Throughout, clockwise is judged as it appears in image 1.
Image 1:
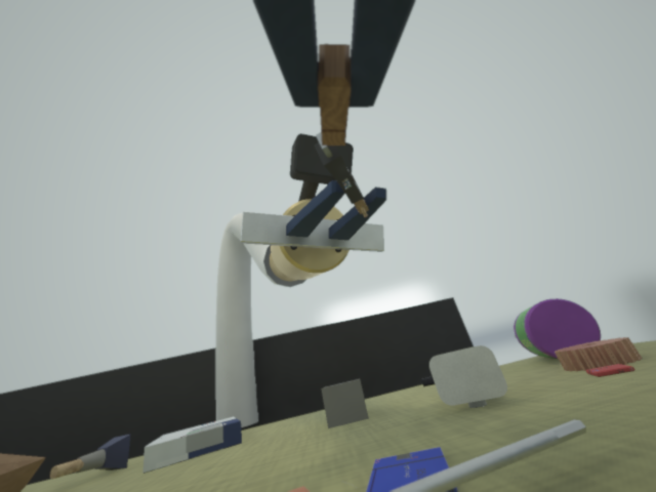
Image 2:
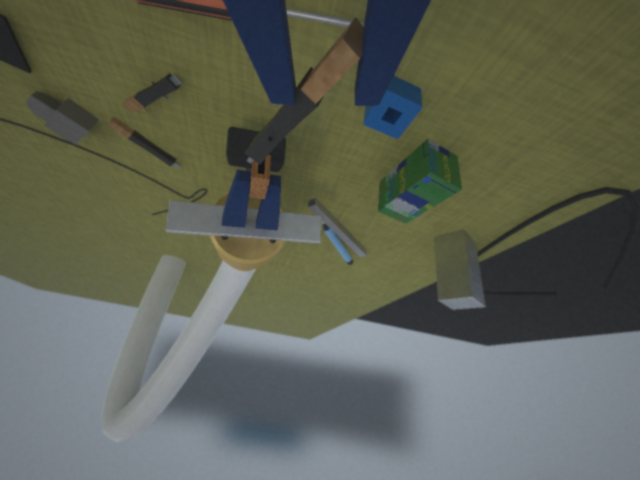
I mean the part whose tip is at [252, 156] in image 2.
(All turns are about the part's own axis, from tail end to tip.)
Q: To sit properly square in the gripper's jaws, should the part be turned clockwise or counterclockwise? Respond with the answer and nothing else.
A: clockwise
